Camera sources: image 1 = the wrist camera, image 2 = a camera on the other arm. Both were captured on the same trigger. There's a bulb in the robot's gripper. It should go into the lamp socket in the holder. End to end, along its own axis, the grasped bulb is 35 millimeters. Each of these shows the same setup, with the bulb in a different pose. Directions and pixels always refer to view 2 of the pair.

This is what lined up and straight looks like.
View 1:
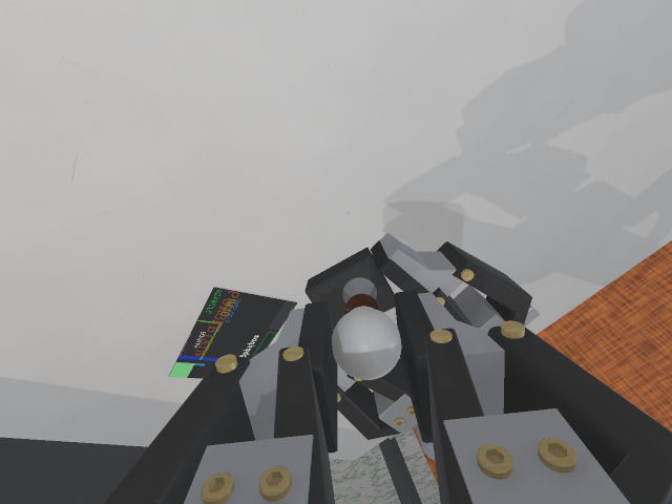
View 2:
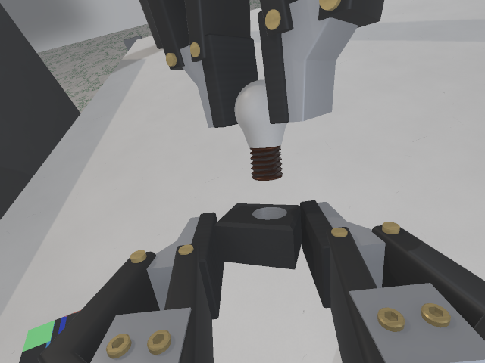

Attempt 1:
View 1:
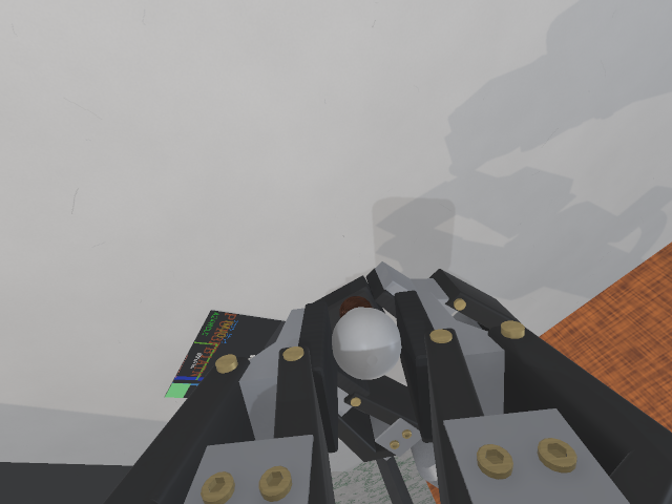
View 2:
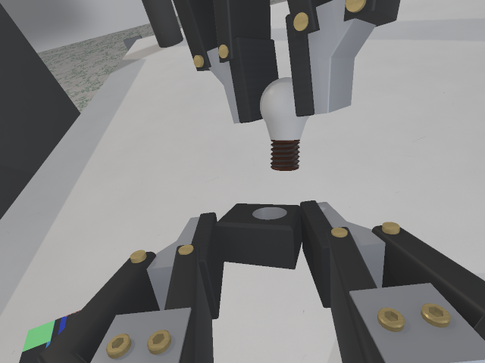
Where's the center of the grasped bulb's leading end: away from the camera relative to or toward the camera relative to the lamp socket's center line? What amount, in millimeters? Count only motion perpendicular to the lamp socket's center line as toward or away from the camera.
9.6 mm away
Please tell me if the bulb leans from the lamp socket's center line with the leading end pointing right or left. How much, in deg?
4° left
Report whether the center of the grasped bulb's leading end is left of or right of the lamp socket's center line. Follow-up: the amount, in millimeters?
7.1 mm right
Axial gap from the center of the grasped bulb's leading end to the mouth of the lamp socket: 15.7 mm

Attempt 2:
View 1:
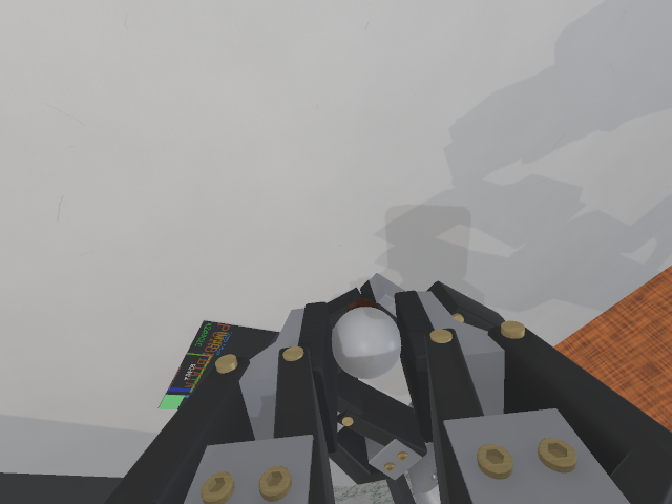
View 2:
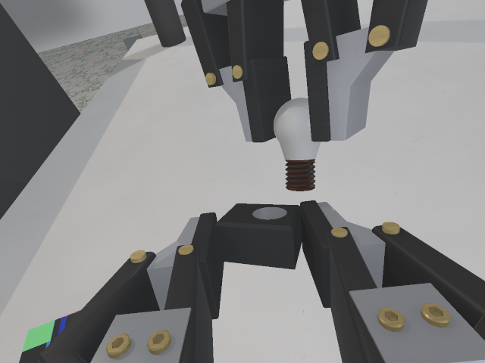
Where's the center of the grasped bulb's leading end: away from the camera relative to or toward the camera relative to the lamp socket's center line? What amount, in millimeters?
6.5 mm away
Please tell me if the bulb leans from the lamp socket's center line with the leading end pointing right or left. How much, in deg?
2° left
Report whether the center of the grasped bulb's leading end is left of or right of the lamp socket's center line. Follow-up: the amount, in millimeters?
12.6 mm right
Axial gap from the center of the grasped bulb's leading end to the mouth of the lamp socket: 7.7 mm

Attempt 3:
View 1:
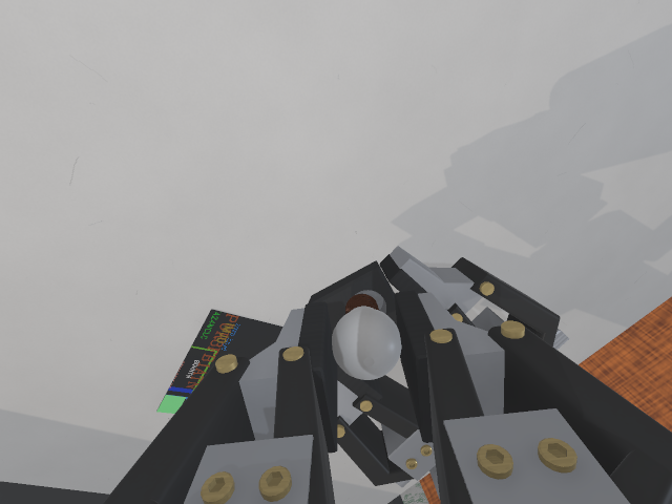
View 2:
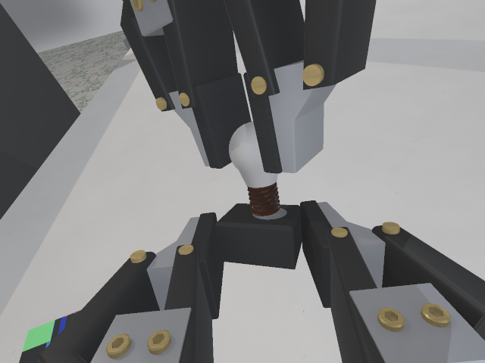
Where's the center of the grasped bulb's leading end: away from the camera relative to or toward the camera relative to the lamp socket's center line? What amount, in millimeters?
1.7 mm away
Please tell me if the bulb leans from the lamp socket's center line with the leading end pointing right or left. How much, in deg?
5° right
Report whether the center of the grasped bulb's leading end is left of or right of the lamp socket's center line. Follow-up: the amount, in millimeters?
1.4 mm left
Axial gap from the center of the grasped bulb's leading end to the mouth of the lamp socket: 0.9 mm
